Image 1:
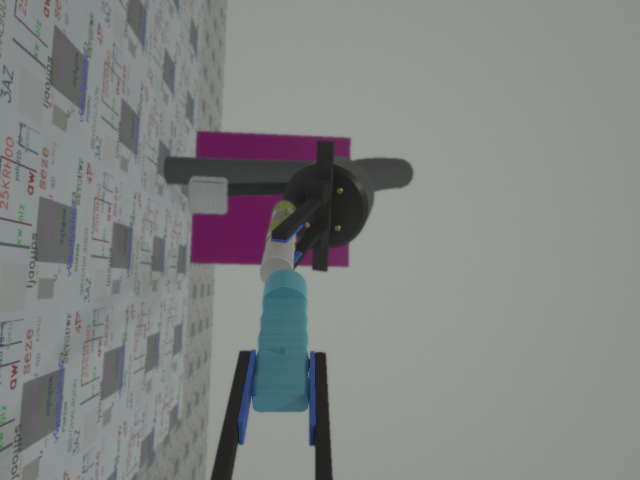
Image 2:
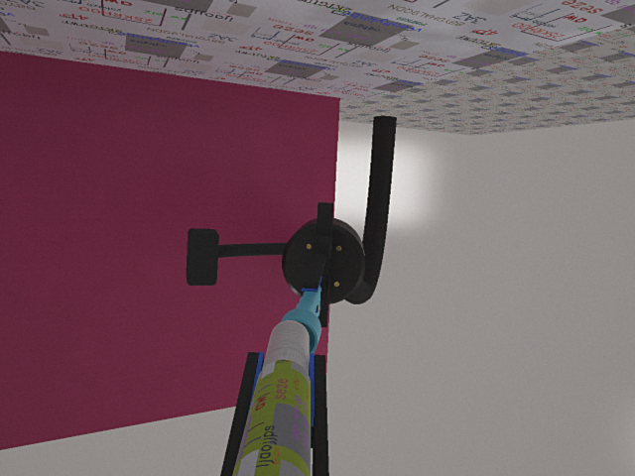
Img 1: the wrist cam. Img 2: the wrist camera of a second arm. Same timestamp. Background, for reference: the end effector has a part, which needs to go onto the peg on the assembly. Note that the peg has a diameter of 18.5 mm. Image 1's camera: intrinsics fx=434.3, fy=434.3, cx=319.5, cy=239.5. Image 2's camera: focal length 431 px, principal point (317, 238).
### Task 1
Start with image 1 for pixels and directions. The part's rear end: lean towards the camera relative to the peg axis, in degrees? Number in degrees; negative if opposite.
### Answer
-7
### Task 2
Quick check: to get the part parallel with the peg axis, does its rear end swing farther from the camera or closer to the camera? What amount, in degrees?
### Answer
7° closer
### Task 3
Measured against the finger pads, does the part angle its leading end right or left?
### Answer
left
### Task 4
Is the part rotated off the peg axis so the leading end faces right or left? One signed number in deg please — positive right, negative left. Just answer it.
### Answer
-1
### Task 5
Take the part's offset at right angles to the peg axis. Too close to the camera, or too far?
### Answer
Too far.
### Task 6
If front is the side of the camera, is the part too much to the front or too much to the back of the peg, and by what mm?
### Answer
Too much to the back, 2.1 mm.
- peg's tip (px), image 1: (276, 273)
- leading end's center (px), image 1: (285, 287)
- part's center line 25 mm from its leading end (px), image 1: (284, 315)
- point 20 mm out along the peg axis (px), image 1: (274, 288)
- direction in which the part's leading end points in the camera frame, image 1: [-0.05, -0.44, 0.90]
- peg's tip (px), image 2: (289, 338)
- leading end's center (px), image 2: (295, 340)
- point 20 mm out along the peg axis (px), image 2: (291, 324)
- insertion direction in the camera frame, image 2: [0.02, 0.15, -0.99]
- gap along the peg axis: 13.1 mm
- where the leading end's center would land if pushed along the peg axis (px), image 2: (294, 350)
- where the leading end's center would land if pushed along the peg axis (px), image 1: (286, 277)
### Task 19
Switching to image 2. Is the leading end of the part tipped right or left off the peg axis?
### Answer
left
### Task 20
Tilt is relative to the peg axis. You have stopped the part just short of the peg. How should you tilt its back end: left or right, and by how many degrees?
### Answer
Left, 7°
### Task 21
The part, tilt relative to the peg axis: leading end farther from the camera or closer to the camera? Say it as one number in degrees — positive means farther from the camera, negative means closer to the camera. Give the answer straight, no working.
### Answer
0
